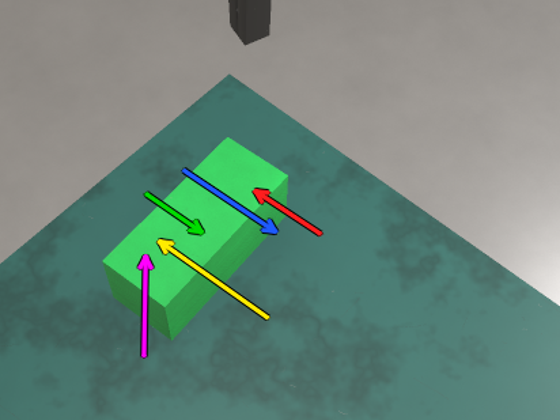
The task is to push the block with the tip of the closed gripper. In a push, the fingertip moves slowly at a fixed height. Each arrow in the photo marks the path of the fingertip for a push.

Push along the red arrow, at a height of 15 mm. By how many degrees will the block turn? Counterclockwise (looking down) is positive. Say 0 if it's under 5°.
27
